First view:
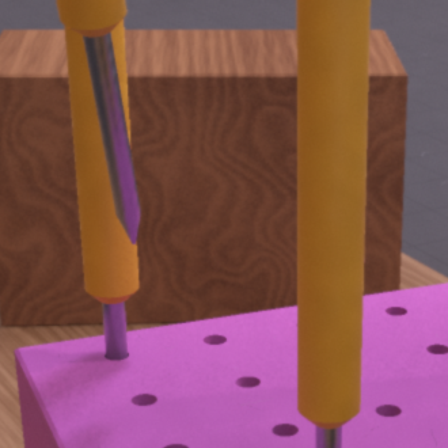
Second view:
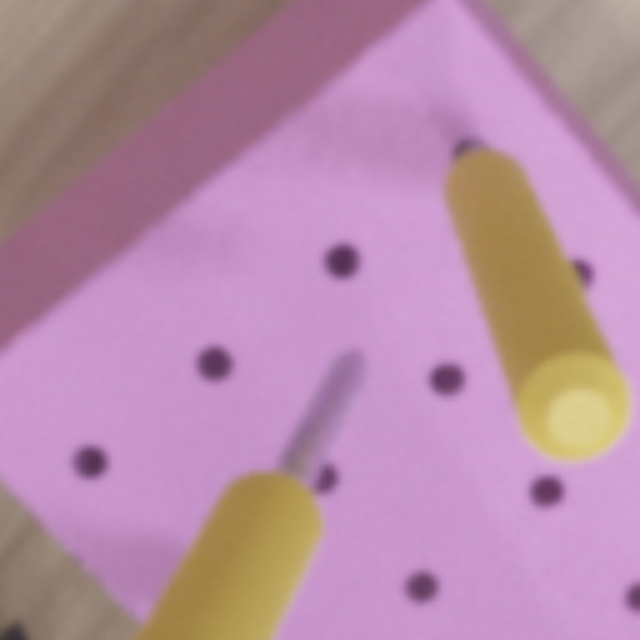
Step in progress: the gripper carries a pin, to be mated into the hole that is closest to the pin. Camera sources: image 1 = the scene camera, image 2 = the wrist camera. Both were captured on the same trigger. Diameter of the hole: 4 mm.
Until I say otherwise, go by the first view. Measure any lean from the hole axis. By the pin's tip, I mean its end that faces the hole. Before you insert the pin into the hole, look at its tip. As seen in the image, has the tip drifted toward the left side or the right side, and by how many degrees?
The right side, 5.4 degrees
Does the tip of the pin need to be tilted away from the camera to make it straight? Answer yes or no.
no
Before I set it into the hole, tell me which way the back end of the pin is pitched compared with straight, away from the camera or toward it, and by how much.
Toward the camera by 13.7°
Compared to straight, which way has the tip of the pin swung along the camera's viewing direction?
Away from the camera
